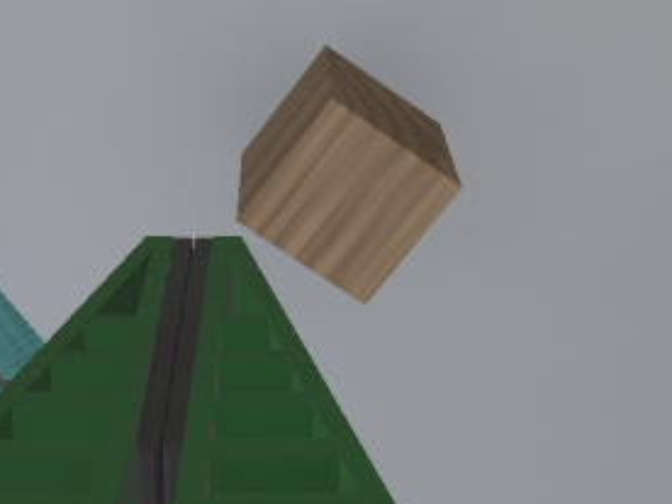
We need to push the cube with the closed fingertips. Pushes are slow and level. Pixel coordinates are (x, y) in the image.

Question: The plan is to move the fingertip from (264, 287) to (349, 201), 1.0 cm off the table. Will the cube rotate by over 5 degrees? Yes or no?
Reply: Yes
